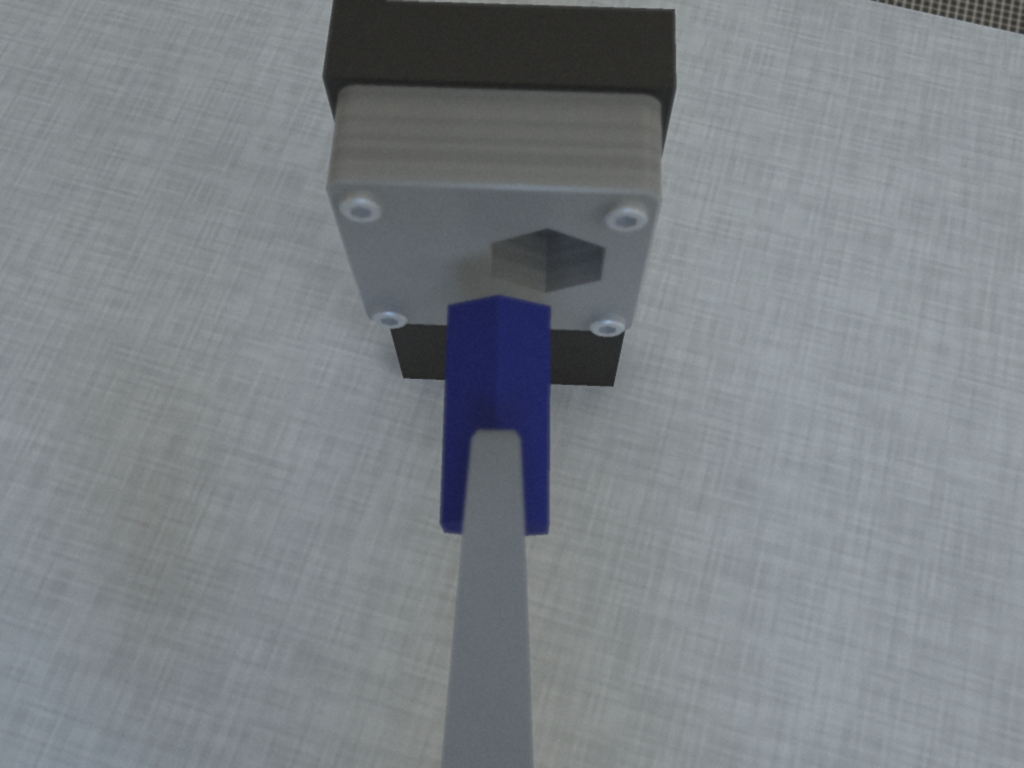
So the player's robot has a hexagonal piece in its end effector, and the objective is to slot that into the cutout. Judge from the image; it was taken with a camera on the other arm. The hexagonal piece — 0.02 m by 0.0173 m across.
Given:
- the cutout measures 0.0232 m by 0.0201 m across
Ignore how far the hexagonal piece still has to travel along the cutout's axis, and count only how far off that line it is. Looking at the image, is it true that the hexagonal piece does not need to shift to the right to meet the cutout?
No

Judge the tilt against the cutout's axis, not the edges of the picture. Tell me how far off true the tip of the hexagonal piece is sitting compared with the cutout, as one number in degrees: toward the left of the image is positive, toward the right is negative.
2°

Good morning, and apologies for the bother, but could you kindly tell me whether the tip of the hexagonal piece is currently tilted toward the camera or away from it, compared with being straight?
Toward

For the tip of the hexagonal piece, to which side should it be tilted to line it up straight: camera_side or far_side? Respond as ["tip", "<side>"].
["tip", "far_side"]

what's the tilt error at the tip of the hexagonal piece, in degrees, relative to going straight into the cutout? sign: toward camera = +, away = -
+6°
